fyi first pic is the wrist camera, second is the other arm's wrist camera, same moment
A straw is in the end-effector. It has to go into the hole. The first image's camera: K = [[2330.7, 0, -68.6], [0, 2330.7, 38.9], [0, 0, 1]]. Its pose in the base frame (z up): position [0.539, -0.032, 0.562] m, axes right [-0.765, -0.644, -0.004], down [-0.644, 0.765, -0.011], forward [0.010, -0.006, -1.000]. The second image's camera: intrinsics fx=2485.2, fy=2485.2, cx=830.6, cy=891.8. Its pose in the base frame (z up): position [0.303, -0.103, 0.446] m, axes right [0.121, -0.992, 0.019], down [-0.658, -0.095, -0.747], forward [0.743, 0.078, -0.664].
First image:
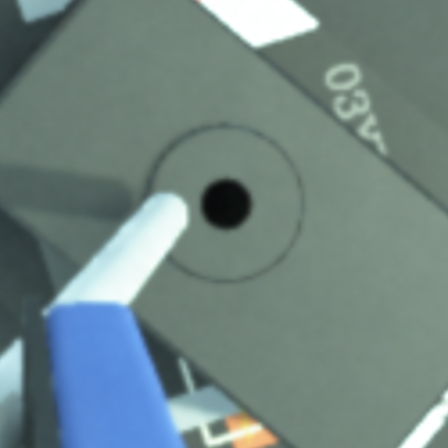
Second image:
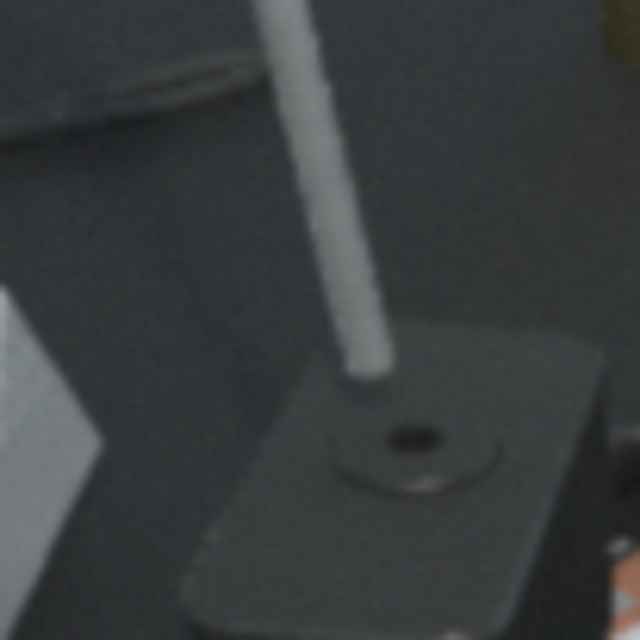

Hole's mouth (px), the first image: (225, 204)
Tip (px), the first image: (165, 214)
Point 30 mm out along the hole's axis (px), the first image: (265, 223)
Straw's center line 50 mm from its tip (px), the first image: (104, 287)
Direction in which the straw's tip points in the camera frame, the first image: [0.20, -0.05, 0.98]
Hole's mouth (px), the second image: (415, 439)
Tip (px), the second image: (372, 367)
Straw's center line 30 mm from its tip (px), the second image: (293, 56)
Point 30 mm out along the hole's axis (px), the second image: (383, 146)
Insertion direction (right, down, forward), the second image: [-0.02, 0.75, 0.66]
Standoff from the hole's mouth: 4.8 mm
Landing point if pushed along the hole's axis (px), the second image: (377, 410)
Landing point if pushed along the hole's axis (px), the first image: (160, 211)
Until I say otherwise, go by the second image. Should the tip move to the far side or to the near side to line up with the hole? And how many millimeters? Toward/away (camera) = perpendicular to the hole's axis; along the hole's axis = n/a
Near side, 6.0 mm
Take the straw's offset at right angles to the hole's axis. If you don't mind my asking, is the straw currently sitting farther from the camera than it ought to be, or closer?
farther
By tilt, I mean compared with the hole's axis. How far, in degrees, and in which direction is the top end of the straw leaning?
7° to the left
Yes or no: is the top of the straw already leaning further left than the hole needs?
yes
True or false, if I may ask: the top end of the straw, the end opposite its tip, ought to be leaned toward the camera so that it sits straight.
True
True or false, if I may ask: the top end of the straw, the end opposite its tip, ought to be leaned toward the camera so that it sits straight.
True
